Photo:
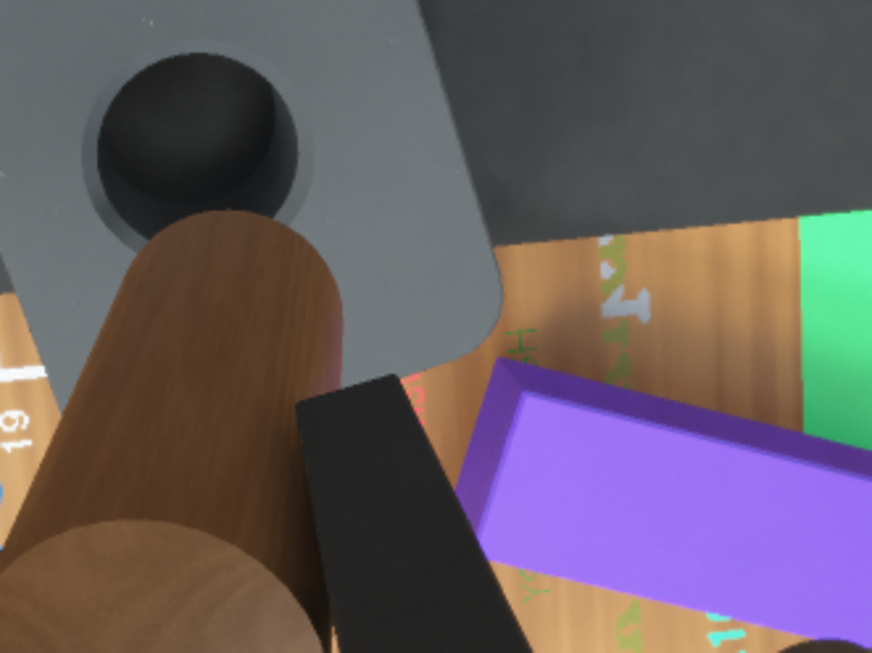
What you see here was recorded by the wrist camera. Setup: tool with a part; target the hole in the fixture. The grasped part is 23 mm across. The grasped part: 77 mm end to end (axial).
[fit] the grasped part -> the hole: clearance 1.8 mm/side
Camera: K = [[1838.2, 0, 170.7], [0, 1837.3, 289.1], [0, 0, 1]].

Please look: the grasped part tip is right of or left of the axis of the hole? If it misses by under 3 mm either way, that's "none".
none

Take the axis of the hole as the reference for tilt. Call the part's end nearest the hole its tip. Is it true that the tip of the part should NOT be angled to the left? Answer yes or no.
no

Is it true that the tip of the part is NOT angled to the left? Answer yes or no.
yes

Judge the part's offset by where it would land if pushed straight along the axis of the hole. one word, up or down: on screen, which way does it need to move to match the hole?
up

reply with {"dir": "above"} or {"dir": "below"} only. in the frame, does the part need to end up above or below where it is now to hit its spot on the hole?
{"dir": "above"}

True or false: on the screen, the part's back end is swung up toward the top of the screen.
False

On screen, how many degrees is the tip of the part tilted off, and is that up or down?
3°, up

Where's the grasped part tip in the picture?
(229, 320)

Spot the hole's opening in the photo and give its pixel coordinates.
(198, 156)

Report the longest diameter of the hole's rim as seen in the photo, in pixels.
203 px

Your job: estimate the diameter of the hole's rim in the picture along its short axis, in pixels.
199 px

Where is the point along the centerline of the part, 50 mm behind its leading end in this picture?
(182, 518)

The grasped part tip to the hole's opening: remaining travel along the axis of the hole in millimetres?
Hard to tell from nearly end-on: roughly 47 to 72 mm. A look from the side would settle it.

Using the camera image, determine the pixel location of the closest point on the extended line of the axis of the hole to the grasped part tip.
(226, 250)

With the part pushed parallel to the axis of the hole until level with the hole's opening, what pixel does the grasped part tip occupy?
(200, 210)

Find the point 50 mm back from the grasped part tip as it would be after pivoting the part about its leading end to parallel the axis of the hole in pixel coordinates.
(272, 487)
